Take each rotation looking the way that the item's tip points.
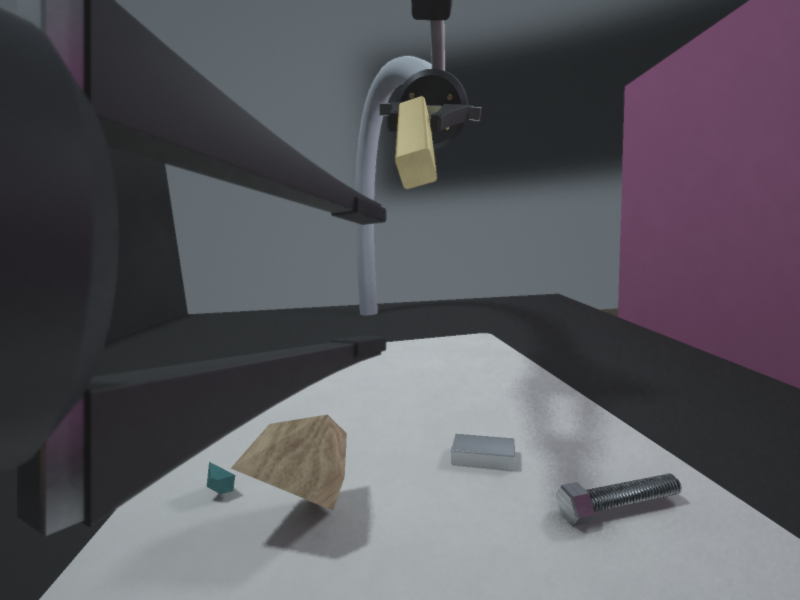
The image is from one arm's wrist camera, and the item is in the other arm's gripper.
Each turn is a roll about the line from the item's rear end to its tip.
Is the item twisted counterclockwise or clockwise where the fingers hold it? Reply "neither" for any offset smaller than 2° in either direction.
clockwise
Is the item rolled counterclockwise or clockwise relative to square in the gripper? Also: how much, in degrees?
clockwise, 16.8°
